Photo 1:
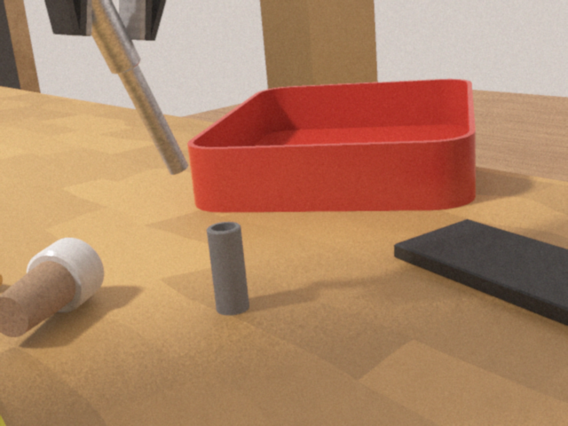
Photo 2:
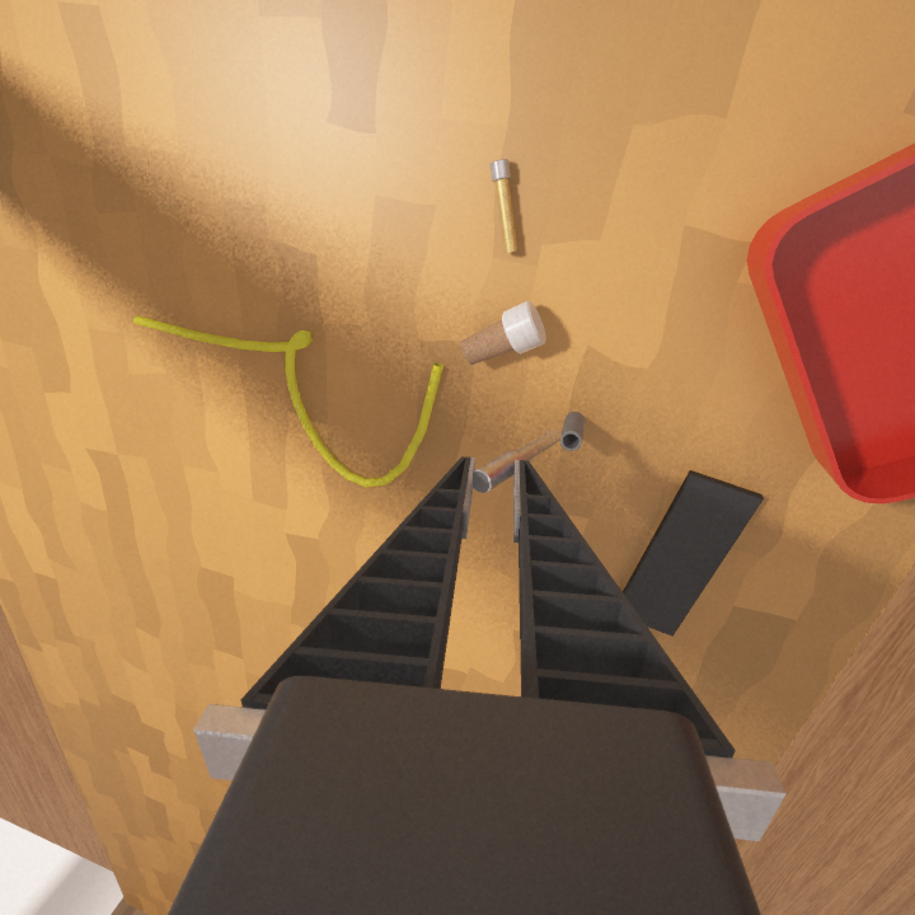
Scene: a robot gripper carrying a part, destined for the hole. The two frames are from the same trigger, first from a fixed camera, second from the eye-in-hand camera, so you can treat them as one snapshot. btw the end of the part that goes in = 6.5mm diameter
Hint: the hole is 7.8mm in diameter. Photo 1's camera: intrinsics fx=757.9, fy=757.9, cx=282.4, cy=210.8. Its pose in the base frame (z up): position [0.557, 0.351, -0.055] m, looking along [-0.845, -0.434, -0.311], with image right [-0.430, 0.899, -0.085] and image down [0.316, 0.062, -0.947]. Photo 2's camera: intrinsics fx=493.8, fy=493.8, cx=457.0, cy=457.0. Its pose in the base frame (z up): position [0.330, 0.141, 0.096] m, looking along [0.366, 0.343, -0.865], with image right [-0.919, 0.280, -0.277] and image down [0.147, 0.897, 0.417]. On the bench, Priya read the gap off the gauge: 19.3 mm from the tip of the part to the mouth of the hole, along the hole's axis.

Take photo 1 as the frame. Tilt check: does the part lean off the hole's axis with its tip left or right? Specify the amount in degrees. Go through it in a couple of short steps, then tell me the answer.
Tip at (178, 168)
50 mm back along its center line: (102, 19)
If it were straight, that would be at (156, 0)
The difference has a component of 53.8 px left
At about 3.61 px/mm, that's 53.8 / 3.61 = 14.9 mm
Its back end leans asin(14.9 / 50) = 17° that way, so its tip points right
Final answer: right, 17°
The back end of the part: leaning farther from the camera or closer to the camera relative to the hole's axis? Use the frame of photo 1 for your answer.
closer
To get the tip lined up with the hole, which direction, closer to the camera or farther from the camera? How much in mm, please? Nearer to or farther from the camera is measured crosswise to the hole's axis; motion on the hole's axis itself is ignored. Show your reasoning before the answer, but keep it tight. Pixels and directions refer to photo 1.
Photo 1: tip at (178, 168), hole at (223, 227)
Photo 2: tip at (554, 435), hole at (570, 441)
Let g be the gap along the axis, d the offset away from photo 1's camera, and s the offset to the right in photo 1
s ≈ -11.5 mm
In photo 1 it looks 19.4 mm out along the axis: 0.95 g + 0.32 d + 0.01 s = 19.4
In photo 2 it looks -1.2 mm out along the axis: 0.4 g - 0.75 d + 0.52 s = -1.2
Solving: g = 19.2 mm, d = 3.9 mm
Final answer: closer, 3.9 mm
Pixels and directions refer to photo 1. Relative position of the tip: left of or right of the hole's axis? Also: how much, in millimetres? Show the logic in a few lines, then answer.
Tip at (178, 168), hole at (223, 227)
Gap along the axis ≈ 19.3 mm
Pushed straight in, it lands at (186, 227)
Its miss has a component of 36.8 px left
Scale that way ≈ 3.2 px/mm
Offset = 36.8 / 3.2 = 11.5 mm
Final answer: left, 11.5 mm
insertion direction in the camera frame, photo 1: [0.08, 0.95, 0.31]
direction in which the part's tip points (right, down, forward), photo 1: [0.35, 0.78, 0.51]
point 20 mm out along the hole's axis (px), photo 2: (567, 458)
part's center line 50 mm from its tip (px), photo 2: (493, 473)
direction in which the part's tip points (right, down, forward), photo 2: [0.60, -0.32, 0.73]
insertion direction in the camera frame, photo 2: [0.28, -0.42, 0.87]
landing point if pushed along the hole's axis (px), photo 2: (559, 420)
